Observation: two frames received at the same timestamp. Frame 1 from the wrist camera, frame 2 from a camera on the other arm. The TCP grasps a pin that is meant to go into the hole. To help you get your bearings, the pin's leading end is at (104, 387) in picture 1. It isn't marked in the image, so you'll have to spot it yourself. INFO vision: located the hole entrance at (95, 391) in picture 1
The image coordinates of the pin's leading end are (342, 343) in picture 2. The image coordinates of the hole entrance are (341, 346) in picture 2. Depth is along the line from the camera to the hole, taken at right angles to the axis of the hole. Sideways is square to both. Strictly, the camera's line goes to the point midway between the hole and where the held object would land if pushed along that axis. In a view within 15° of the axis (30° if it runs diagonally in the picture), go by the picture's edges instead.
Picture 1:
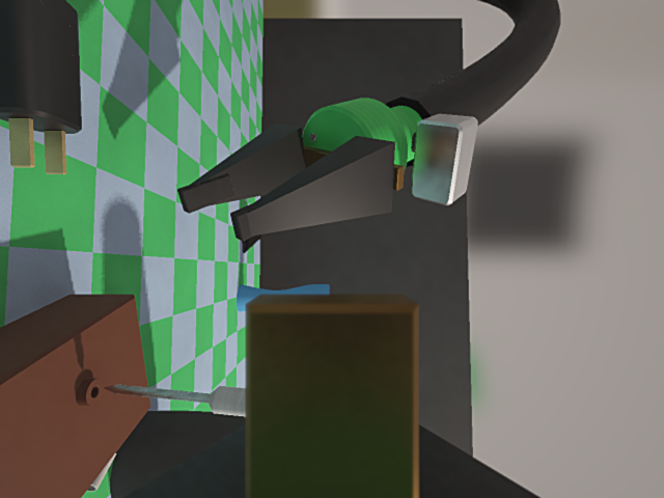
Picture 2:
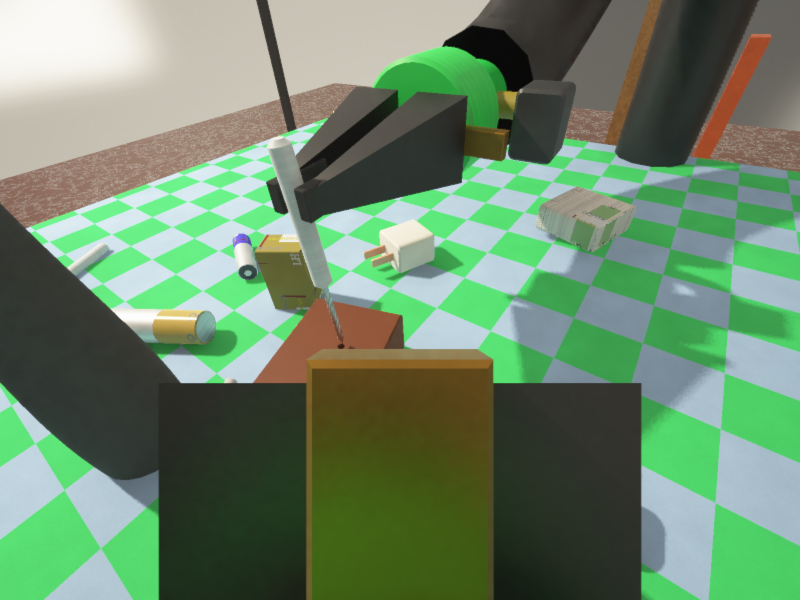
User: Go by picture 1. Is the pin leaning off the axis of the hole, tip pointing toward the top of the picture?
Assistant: Yes
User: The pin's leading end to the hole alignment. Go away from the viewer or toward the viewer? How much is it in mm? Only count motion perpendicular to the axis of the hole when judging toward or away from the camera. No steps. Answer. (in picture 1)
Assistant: Away, 1 mm
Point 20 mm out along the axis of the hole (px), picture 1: (157, 391)
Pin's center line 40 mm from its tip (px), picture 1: (227, 400)
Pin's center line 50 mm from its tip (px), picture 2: (314, 255)
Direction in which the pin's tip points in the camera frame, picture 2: [0.13, 0.78, 0.61]
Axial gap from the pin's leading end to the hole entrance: 3 mm
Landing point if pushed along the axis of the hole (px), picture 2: (343, 347)
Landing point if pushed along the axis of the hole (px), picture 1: (95, 387)
